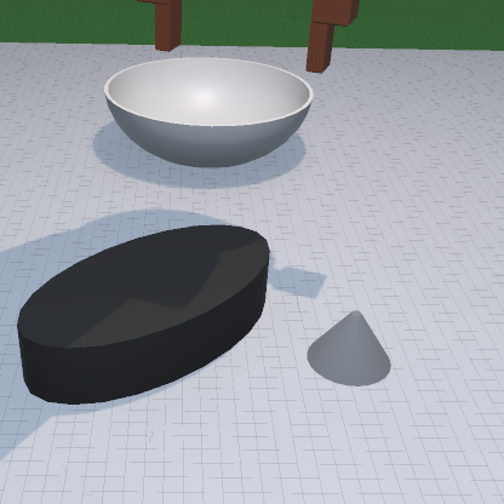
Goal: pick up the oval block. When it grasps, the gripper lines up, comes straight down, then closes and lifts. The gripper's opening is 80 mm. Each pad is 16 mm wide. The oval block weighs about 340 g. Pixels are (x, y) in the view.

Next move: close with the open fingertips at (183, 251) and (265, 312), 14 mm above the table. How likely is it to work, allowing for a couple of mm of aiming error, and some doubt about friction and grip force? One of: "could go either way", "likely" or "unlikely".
could go either way
